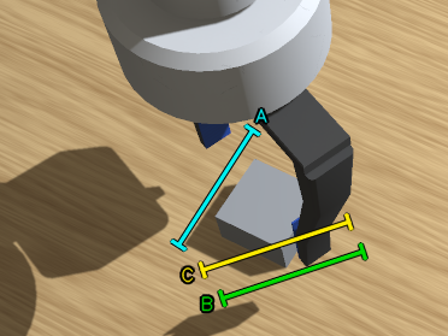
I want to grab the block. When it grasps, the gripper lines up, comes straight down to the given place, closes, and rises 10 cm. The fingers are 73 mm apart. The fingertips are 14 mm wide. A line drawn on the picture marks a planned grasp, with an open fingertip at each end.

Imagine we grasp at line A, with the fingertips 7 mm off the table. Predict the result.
The fingers miss it, and close on air.
